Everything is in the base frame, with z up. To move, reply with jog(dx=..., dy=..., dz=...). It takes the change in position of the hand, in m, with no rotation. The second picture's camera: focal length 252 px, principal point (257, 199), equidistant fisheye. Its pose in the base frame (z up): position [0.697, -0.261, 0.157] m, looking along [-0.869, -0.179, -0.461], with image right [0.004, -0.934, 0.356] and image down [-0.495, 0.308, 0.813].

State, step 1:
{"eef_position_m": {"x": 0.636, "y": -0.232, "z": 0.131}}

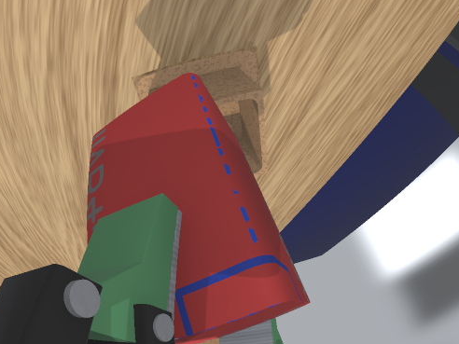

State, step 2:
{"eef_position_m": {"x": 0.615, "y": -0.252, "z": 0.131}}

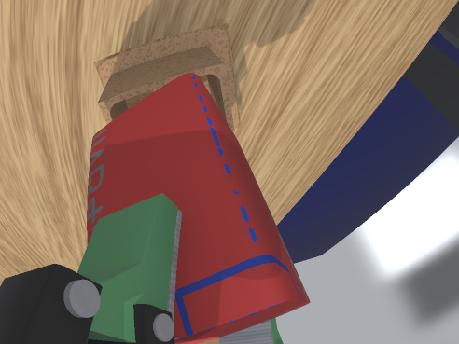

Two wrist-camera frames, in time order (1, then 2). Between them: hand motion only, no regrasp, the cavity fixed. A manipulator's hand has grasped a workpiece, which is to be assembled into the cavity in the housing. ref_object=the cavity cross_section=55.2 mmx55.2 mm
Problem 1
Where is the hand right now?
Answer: {"x": 0.615, "y": -0.252, "z": 0.131}
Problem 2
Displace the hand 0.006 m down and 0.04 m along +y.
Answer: jog(dx=0.000, dy=0.040, dz=-0.006)
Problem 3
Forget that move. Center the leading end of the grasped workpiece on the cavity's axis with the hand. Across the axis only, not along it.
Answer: jog(dx=-0.005, dy=-0.003, dz=0.001)
